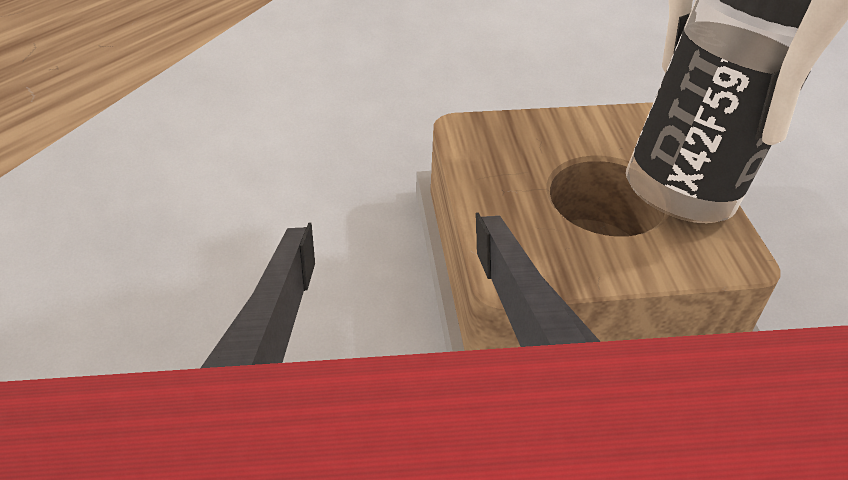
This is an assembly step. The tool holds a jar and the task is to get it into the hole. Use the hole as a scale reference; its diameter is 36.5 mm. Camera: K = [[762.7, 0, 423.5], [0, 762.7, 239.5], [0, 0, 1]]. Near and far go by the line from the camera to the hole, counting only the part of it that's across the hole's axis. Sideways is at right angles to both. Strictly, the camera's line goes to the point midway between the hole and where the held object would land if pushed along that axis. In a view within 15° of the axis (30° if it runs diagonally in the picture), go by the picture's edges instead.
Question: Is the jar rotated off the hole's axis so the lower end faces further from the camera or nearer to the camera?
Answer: Nearer
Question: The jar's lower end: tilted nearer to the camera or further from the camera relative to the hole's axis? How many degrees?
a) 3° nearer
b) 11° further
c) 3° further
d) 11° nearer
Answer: d
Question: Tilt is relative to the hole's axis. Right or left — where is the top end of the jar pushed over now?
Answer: It is pushed over to the right.
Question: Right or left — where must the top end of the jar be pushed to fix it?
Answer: It must be pushed to the left.
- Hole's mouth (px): (608, 193)
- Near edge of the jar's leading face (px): (674, 217)
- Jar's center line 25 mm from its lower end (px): (711, 122)
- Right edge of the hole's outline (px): (666, 209)
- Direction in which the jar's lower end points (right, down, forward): [-0.19, 0.79, 0.58]
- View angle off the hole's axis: 51°
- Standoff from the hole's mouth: 3 mm
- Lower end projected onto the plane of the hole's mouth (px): (675, 201)
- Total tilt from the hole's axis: 12°
